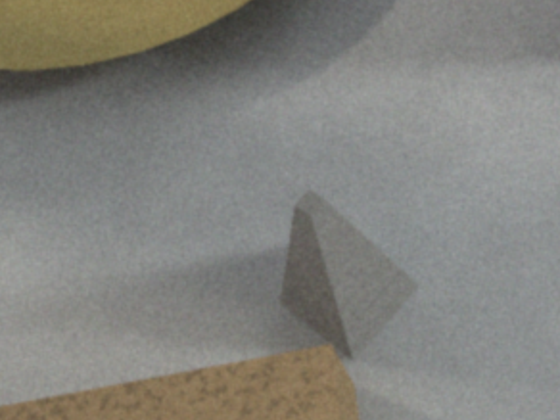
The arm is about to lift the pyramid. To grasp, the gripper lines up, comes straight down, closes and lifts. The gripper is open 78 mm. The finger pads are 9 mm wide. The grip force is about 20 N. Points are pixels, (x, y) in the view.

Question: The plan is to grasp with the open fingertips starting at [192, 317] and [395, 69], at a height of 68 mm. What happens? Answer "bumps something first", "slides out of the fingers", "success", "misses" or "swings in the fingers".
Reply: misses
